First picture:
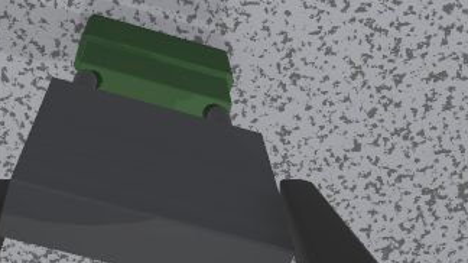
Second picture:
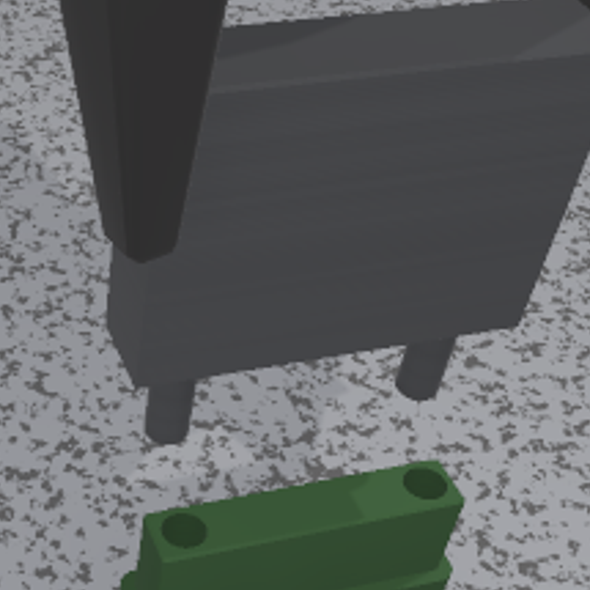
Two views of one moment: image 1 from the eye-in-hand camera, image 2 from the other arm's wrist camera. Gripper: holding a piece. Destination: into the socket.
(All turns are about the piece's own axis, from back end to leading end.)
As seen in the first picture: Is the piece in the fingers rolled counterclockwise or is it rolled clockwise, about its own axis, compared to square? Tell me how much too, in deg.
Clockwise, 17°

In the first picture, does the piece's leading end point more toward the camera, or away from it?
Away
